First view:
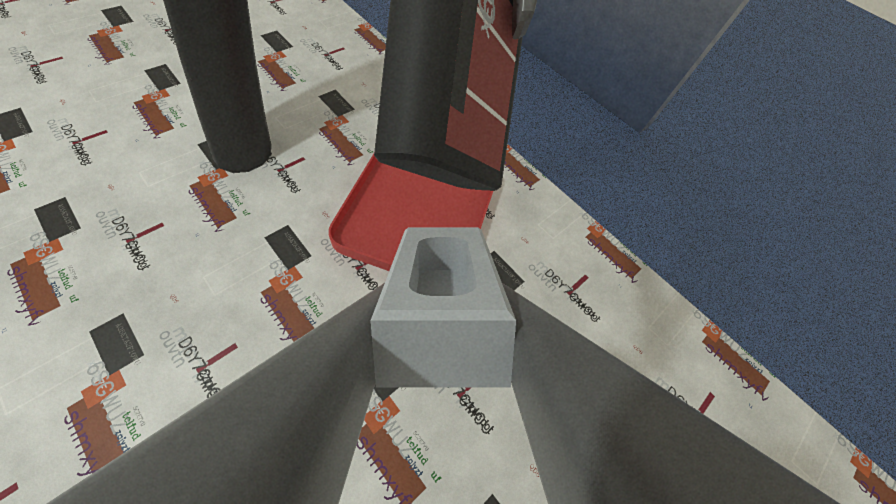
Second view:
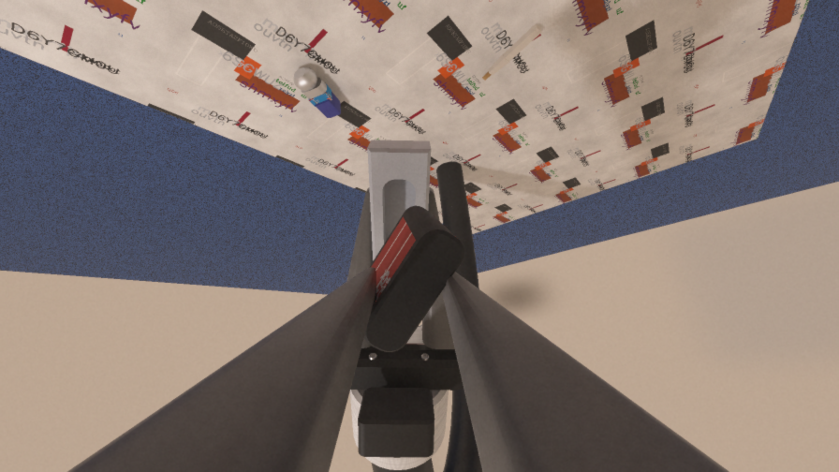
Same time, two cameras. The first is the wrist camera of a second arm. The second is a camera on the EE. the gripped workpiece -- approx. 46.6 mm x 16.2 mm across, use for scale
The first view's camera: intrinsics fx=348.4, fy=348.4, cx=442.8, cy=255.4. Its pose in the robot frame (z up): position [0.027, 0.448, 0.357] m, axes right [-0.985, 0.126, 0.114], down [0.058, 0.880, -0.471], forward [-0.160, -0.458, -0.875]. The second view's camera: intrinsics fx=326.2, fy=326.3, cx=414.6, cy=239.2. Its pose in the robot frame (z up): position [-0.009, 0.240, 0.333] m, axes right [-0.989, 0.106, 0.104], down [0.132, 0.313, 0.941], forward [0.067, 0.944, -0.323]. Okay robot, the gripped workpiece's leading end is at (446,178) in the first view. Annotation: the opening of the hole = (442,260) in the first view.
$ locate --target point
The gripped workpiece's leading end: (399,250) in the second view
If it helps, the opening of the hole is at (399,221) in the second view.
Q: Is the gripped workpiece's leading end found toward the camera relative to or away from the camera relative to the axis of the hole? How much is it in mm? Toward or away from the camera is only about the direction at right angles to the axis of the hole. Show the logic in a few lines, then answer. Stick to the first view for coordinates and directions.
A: The first view: leading end at (446,178), hole at (442,260)
The second view: leading end at (399,250), hole at (399,221)
Let g be the gap along the axis, d the offset away from the first view's camera, and s the offset to the right in the first view
s ≈ 1.0 mm
In the first view it looks 21.7 mm out along the axis: 0.94 g + 0.35 d = 21.7
In the second view it looks 13.5 mm out along the axis: 0.44 g - 0.9 d - 0.07 s = 13.5
Solving: g = 24.3 mm, d = -3.2 mm
Final answer: 3.2 mm toward

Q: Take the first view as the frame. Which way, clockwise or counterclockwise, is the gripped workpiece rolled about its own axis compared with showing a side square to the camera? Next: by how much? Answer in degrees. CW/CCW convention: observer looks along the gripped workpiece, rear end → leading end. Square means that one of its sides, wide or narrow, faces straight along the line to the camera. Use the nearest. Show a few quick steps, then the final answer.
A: Across its leading end, its midline runs from (425,176) to (469,179)
Square to the camera, that would run from (420,174) to (472,181)
So it's rolled about 32° clockwise
Final answer: 32° clockwise

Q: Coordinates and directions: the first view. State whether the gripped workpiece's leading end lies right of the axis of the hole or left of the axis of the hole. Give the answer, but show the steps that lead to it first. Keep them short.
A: Leading end at (446,178), hole at (442,260)
Gap along the axis ≈ 24.4 mm
Pushed straight in, it lands at (446,264)
Its miss has a component of 3.5 px right
Scale that way ≈ 3.42 px/mm
Offset = 3.5 / 3.42 = 1.0 mm
Final answer: right

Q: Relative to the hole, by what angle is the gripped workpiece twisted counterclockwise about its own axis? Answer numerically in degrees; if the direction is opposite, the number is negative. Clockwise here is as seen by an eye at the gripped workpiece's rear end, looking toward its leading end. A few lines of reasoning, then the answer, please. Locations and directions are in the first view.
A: Across its leading end, its midline runs from (425,176) to (469,179)
Matched to the hole, that would run from (420,174) to (472,181)
So it's rolled about 33° clockwise
Final answer: -33

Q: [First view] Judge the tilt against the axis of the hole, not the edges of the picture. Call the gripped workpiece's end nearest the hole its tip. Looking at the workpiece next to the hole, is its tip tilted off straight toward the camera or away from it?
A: Its tip is tilted off toward the camera.

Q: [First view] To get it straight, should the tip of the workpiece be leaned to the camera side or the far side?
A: Lean it 14° to the far side.

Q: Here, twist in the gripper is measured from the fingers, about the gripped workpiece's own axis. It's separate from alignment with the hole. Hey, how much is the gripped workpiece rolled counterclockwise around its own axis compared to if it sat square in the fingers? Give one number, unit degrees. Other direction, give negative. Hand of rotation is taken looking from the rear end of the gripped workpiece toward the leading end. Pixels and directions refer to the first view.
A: -32

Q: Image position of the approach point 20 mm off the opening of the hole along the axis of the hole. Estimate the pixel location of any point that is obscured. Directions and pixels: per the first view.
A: (442,192)

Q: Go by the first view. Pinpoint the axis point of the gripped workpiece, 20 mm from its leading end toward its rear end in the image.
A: (456,100)

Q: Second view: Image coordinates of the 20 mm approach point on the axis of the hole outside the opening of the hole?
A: (397,239)

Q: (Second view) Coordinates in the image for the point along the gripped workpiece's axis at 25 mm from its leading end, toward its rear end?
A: (404,267)

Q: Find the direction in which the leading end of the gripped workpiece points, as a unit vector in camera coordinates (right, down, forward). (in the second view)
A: [-0.14, -0.25, 0.96]

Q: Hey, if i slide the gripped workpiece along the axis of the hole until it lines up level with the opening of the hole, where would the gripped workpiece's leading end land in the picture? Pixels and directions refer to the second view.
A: (400,227)

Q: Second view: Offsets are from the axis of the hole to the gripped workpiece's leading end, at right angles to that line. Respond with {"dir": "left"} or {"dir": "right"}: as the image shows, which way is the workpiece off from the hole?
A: {"dir": "right"}
